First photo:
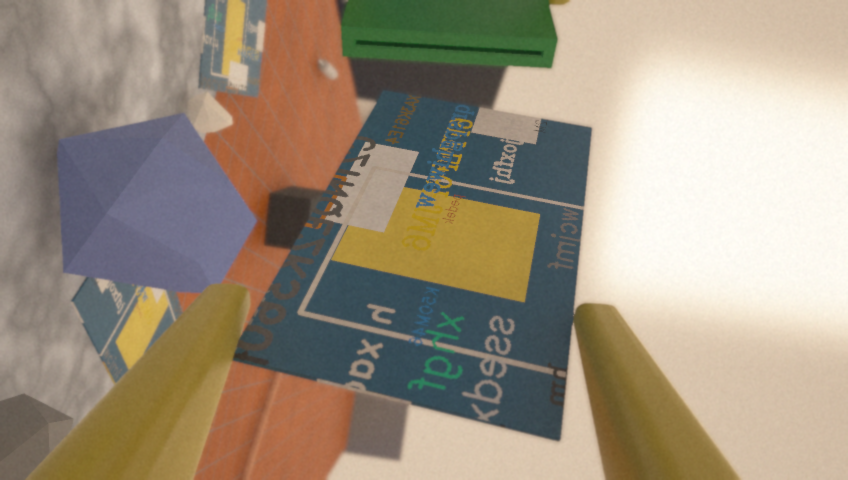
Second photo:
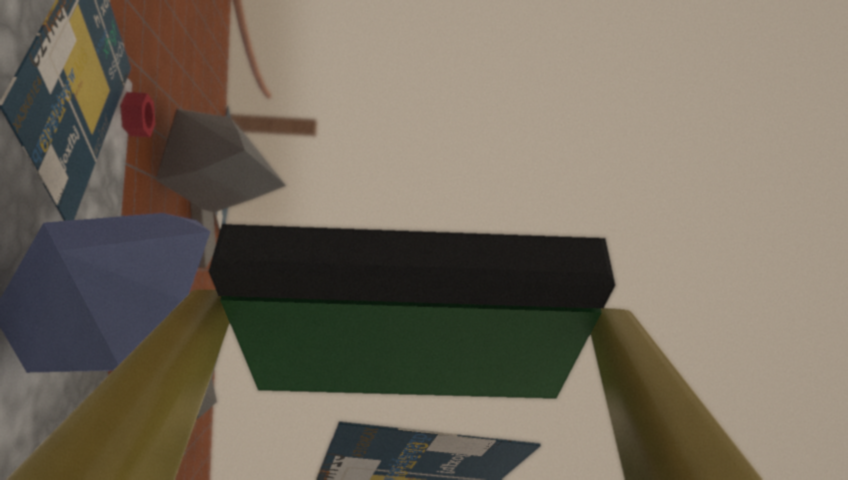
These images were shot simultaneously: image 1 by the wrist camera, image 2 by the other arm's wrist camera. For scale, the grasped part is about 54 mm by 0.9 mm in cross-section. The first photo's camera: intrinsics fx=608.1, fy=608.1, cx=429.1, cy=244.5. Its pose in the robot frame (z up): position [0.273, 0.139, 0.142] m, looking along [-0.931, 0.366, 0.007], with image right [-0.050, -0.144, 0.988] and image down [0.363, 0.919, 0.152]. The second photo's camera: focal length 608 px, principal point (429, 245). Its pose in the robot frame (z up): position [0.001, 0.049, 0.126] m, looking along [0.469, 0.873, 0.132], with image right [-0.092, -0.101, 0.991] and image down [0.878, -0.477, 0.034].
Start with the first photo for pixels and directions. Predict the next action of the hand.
Tilt the grasped part's rear end 12° right, pivoting on its tip. Move the grasped part 9.5 mm left. Then push it straight in.
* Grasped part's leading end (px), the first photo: (485, 109)
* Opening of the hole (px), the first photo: (448, 48)
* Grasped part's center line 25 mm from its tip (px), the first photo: (465, 167)
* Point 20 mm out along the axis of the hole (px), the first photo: (448, 85)
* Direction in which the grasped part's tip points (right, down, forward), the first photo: [0.24, -0.68, 0.69]
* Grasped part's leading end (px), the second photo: (443, 433)
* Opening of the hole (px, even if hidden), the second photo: (409, 375)
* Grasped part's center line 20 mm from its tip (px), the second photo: (423, 459)
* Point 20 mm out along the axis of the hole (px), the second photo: (407, 411)
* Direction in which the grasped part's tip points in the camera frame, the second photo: [0.26, -0.59, -0.76]
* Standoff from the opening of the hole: 31.8 mm
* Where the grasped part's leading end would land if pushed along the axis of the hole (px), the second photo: (453, 379)
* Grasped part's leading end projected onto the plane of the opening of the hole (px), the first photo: (481, 48)
